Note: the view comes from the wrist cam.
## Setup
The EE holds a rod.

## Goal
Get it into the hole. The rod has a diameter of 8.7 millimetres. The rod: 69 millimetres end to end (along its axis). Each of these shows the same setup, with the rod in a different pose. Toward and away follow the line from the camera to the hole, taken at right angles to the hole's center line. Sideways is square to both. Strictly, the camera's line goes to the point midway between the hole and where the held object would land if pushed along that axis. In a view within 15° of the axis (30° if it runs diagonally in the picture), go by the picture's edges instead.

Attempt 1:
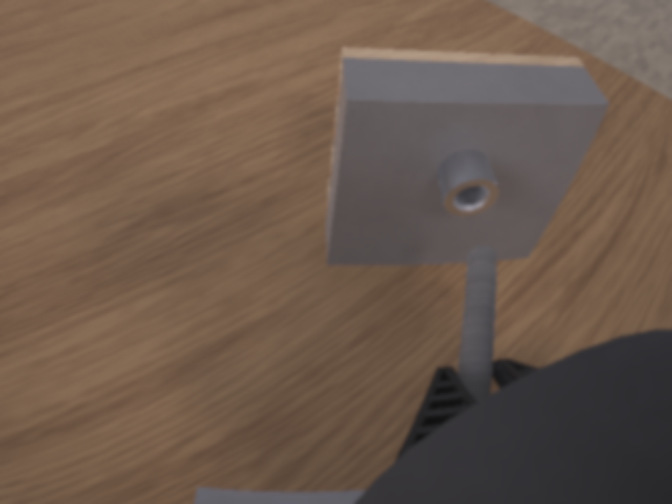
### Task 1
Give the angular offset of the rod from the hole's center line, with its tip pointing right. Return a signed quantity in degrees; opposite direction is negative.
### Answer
13
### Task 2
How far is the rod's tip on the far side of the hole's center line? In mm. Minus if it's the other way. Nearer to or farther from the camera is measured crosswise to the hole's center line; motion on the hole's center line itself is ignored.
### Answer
4
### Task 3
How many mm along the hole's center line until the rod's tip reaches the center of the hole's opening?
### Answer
17 mm

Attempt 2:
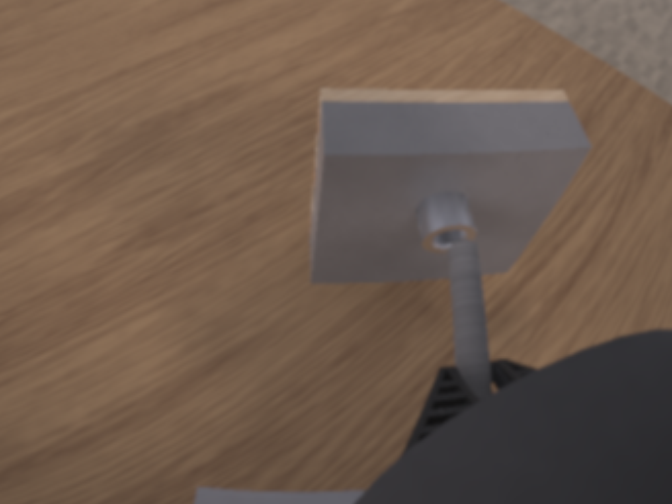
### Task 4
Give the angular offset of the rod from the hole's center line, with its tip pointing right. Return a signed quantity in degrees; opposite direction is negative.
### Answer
6
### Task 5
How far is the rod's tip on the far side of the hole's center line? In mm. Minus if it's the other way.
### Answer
-12
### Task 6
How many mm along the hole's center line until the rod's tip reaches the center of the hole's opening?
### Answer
9 mm

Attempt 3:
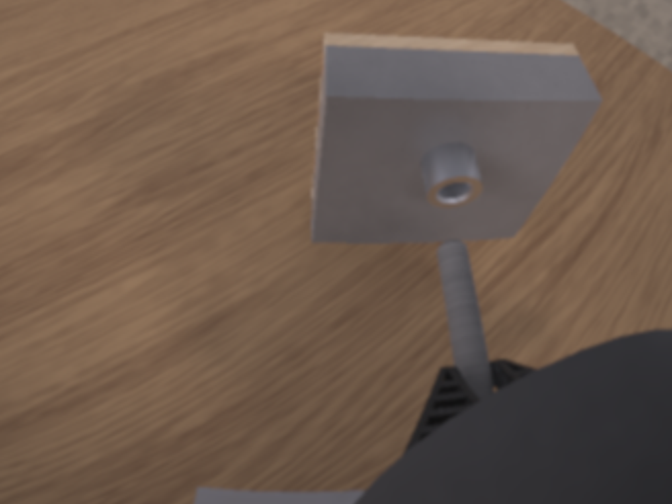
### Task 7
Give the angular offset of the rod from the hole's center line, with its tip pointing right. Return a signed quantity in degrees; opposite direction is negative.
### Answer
-1
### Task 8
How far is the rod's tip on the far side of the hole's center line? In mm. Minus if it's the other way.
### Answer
0
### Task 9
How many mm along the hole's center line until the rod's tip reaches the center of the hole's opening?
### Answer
17 mm

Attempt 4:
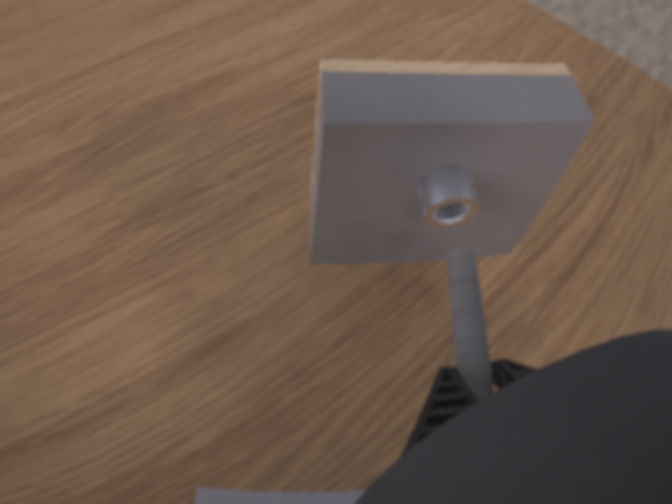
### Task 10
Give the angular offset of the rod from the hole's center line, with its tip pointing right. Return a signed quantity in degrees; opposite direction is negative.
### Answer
4
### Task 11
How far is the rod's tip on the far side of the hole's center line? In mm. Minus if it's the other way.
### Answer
0
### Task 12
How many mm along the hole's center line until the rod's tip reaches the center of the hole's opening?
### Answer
14 mm

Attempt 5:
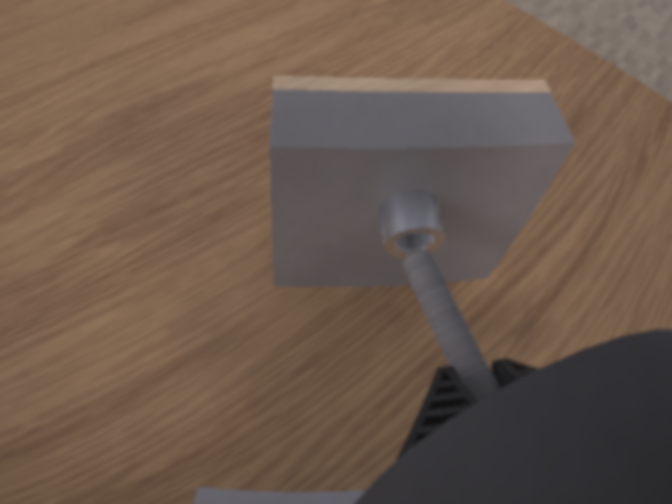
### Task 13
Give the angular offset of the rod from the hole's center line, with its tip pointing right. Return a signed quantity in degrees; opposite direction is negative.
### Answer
-15
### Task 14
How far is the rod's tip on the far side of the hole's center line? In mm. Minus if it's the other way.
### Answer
2
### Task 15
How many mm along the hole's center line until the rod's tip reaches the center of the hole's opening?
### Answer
3 mm

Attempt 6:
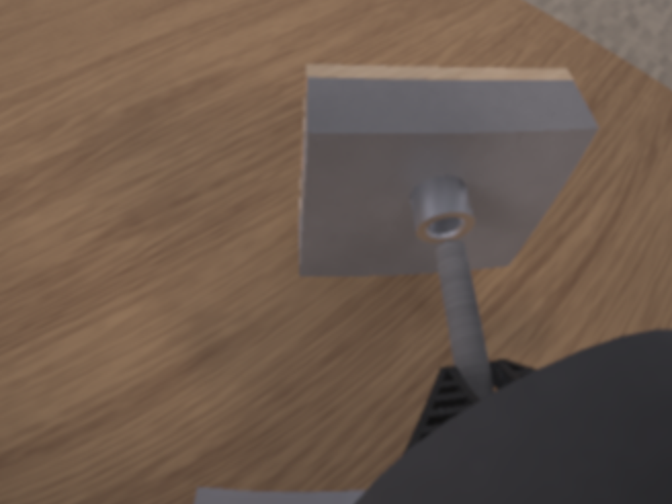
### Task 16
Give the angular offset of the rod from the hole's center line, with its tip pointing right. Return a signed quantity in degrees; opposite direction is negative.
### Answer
0
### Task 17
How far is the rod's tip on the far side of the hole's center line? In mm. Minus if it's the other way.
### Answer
0
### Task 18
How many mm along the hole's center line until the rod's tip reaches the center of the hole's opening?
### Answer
6 mm
